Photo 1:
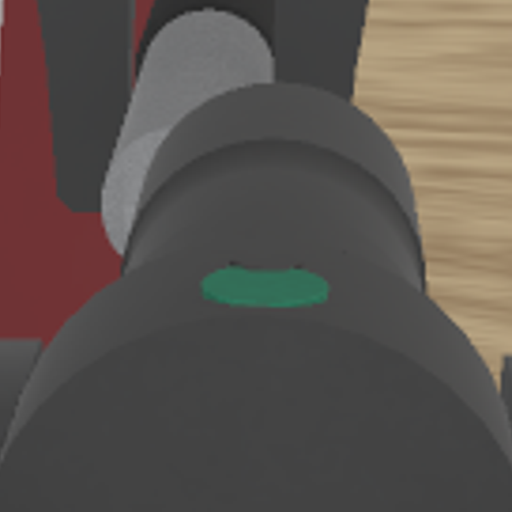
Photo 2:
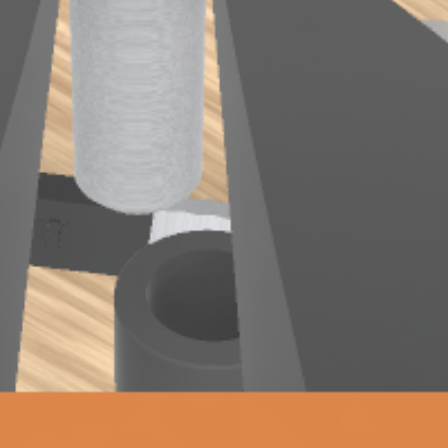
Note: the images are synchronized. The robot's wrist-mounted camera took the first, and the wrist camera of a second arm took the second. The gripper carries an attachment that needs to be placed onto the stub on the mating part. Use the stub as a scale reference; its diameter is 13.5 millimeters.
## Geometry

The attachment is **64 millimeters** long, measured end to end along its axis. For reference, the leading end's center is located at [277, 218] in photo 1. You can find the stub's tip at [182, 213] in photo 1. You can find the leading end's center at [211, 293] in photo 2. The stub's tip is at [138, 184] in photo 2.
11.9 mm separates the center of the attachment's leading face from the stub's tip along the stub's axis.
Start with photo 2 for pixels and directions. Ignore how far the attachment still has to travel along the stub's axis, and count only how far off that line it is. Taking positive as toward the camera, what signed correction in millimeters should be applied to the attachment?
-3 mm
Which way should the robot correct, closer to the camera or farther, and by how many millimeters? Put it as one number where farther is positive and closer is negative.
+3 mm
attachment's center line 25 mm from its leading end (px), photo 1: [270, 324]
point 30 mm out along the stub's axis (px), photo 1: [157, 338]
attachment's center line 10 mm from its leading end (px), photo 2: [209, 363]
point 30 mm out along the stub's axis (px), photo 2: [139, 392]
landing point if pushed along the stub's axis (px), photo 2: [213, 205]
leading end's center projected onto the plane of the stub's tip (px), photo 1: [279, 176]
